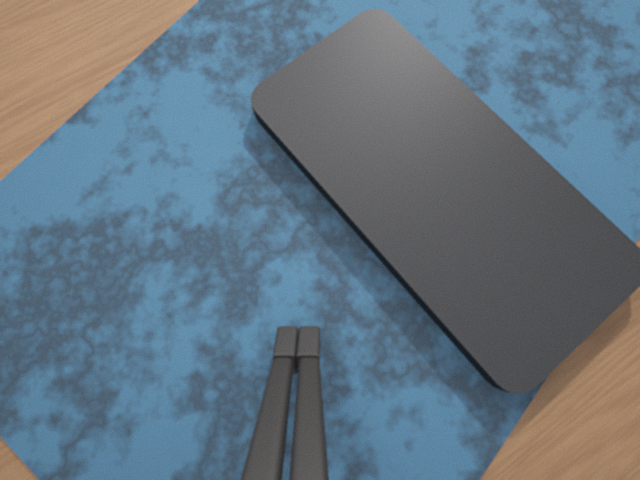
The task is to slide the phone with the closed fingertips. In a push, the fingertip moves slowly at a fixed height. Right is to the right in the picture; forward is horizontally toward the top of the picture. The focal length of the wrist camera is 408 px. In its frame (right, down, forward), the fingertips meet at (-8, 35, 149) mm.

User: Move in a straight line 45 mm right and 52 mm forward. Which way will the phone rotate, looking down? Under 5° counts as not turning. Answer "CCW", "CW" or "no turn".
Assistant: no turn
